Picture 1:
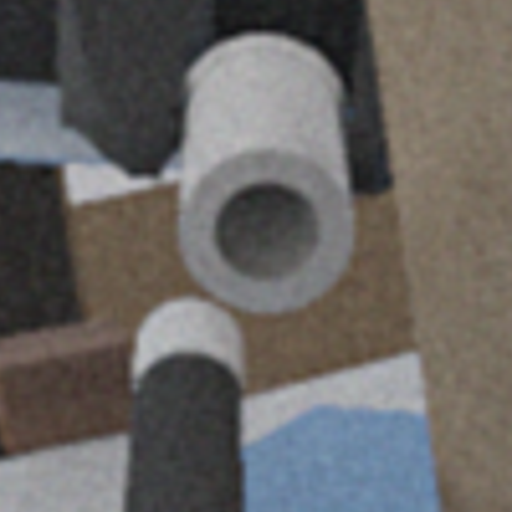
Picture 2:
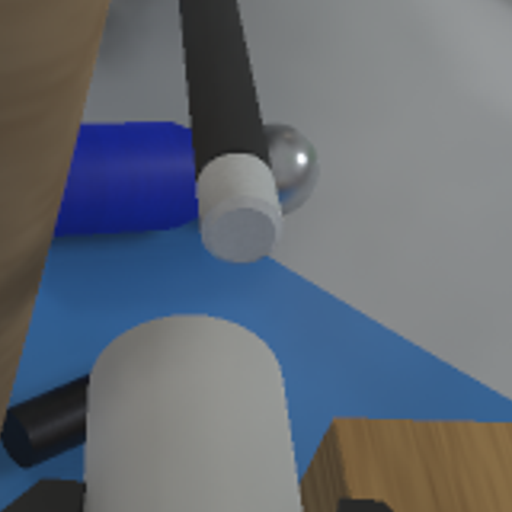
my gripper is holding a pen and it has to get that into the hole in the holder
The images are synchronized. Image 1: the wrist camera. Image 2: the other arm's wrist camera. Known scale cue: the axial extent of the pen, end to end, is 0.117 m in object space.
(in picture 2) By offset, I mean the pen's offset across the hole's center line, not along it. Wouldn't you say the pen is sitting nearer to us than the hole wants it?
No
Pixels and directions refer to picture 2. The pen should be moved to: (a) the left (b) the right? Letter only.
a
